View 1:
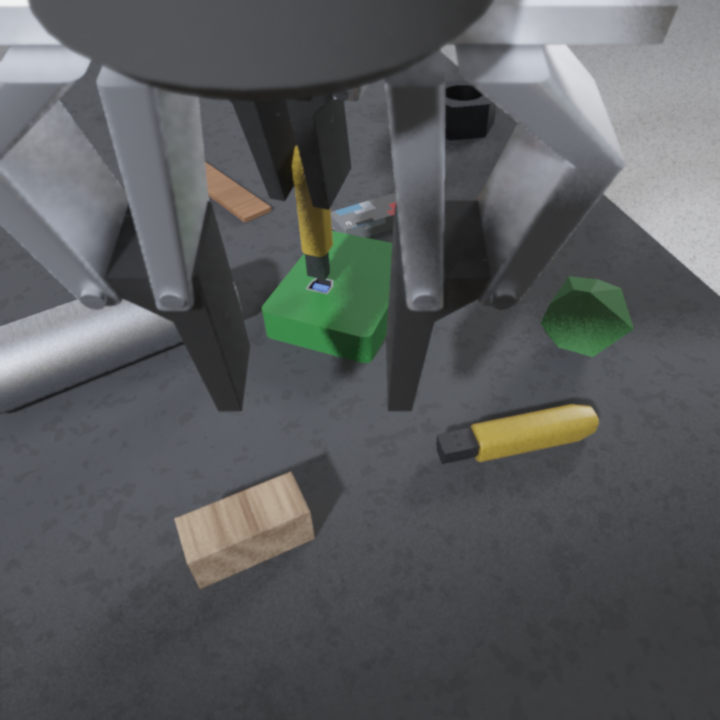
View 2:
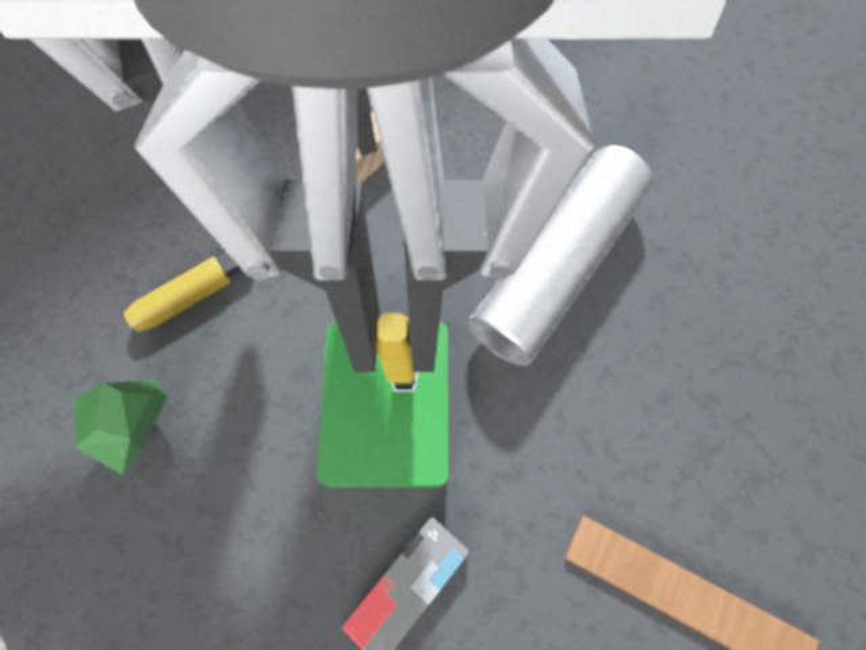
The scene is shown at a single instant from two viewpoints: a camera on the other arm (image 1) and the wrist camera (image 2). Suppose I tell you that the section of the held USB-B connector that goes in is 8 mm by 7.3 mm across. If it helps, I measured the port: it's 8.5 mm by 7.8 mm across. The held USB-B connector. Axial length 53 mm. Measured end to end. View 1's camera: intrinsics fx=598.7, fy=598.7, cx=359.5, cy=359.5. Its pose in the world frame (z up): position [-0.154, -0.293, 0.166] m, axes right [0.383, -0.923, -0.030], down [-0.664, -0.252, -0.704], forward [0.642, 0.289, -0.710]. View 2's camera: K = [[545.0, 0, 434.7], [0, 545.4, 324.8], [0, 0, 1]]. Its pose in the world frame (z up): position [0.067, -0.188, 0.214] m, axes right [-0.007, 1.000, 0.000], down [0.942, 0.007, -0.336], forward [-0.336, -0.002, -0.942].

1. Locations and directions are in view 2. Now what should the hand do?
It's lined up and straight, so guide it straight in.
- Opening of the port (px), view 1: (321, 285)
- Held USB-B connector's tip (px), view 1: (320, 273)
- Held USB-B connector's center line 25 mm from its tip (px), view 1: (314, 219)
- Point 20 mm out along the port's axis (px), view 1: (317, 243)
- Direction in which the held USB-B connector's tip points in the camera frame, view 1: [0.03, 0.70, 0.71]
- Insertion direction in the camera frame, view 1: [0.03, 0.70, 0.71]
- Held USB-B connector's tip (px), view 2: (403, 375)
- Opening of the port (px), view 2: (404, 379)
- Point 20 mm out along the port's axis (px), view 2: (401, 365)
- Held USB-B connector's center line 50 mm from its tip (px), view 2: (393, 331)
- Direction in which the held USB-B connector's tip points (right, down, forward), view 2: [0.00, 0.34, 0.94]
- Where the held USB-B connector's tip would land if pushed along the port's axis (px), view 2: (404, 379)
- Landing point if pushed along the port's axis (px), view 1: (321, 285)
